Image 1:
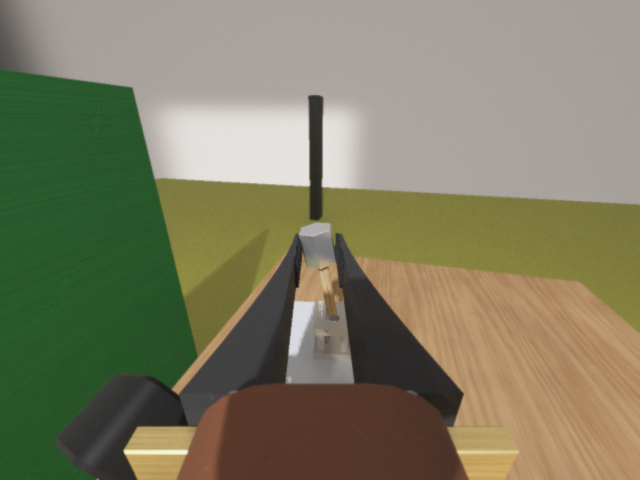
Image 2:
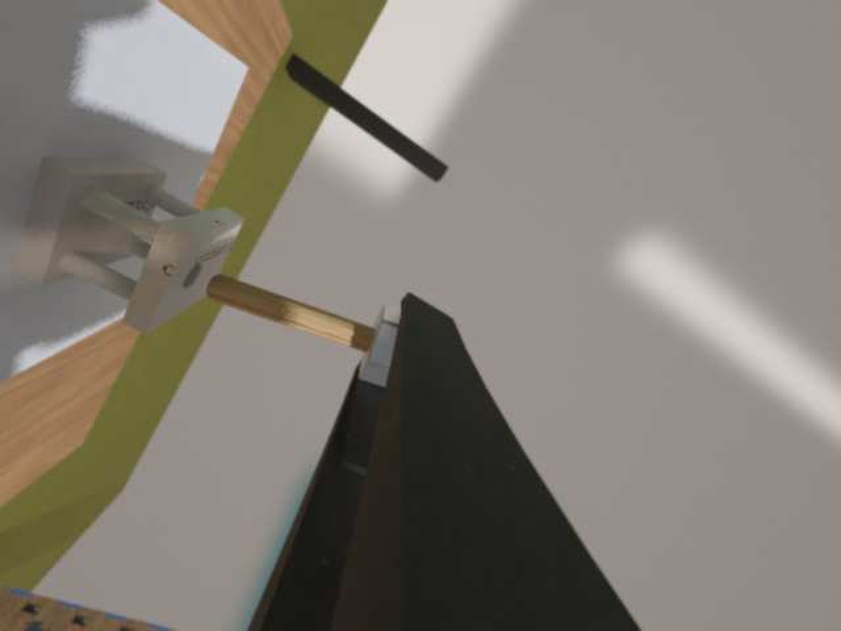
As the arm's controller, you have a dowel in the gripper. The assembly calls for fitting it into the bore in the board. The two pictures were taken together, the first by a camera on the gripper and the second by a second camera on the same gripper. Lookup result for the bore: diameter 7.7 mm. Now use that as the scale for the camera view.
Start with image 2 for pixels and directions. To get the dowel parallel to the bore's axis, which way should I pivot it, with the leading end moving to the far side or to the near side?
Near side
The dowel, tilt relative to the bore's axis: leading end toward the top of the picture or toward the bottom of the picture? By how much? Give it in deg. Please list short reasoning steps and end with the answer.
Leading end at (211,285)
30 mm back along its center line: (324,324)
If it were straight, that would be at (317,340)
The difference has a component of 16.9 px toward the top of the picture
At about 3.65 px/mm, that's 16.9 / 3.65 = 4.6 mm
Its tail end leans asin(4.6 / 30) = 9° that way, so its leading end points toward the bottom of the picture
Answer: 9 degrees down
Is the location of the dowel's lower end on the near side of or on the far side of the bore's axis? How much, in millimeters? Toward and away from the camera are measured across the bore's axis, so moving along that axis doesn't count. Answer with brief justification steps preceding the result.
Image 2: leading end at (211,285), bore at (192,276)
Image 1: leading end at (332,313), bore at (334,317)
Let g be the gap along the axis, d the offset away from image 2's camera, and s the offset downward in image 2
s ≈ -0.1 mm
In image 2 it looks 4.7 mm out along the axis: 0.96 g + 0.27 d = 4.7
In image 1 it looks -1.5 mm across the axis (right is positive): 0.47 d + 0.88 s = -1.5
Solving: g = 5.7 mm, d = -3.0 mm
Answer: 3.0 mm to the near side
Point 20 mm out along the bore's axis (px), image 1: (335,295)
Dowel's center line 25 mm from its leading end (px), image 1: (326,284)
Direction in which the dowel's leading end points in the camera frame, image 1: [0.19, 0.90, 0.41]
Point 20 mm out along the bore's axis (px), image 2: (265,313)
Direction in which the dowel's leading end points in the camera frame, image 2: [-0.92, -0.34, -0.19]
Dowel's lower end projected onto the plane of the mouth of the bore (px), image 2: (189,274)
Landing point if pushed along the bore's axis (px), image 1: (332,320)
